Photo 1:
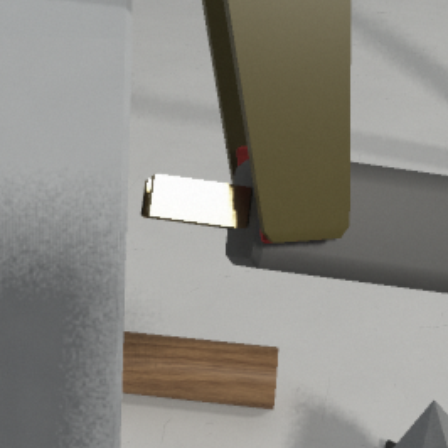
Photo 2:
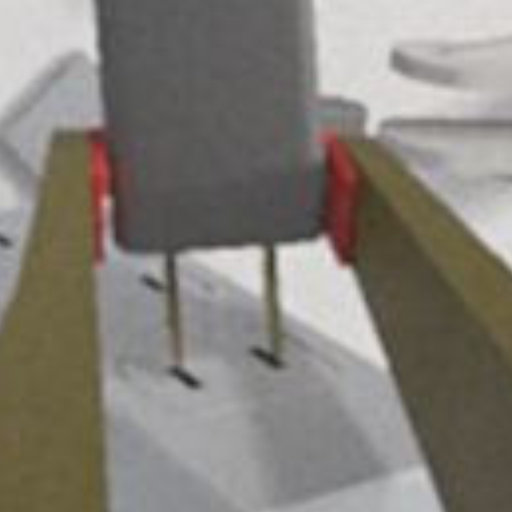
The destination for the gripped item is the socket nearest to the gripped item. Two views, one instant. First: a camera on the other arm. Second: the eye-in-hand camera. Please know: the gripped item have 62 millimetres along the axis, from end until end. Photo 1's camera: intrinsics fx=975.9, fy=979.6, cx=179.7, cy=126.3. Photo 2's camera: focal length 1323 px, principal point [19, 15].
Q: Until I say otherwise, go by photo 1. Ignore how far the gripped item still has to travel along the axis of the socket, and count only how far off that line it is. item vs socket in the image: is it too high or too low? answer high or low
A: high
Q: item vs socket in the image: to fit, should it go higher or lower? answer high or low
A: low
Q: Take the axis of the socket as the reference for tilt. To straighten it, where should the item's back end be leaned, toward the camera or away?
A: It should be leaned toward the camera.
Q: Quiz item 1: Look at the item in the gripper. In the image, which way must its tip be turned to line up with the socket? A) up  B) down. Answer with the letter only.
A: B
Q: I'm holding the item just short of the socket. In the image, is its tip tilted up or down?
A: Up
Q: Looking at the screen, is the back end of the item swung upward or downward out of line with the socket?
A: downward
